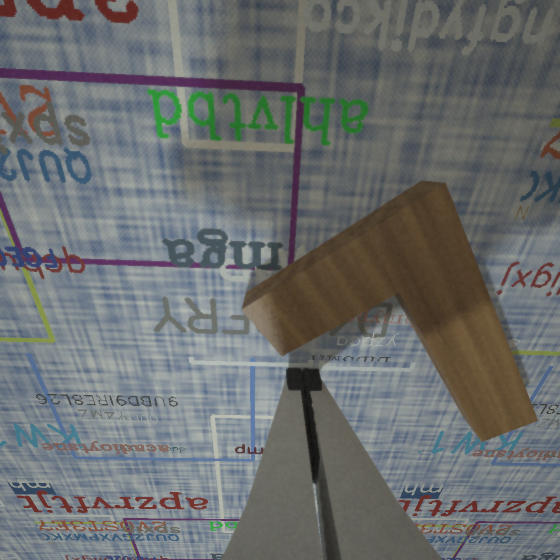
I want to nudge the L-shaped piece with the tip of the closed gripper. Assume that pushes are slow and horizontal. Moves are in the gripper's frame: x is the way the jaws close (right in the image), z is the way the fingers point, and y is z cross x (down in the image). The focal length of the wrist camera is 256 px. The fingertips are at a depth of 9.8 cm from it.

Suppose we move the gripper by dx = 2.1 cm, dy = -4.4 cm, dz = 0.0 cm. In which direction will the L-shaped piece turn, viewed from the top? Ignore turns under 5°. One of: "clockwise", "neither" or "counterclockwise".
clockwise

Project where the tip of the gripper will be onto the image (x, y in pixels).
(374, 274)

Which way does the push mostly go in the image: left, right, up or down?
up

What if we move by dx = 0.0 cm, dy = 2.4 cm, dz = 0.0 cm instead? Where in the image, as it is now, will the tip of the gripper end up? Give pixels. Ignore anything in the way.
(299, 423)

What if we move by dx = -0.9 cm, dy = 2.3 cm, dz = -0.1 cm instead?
(276, 422)
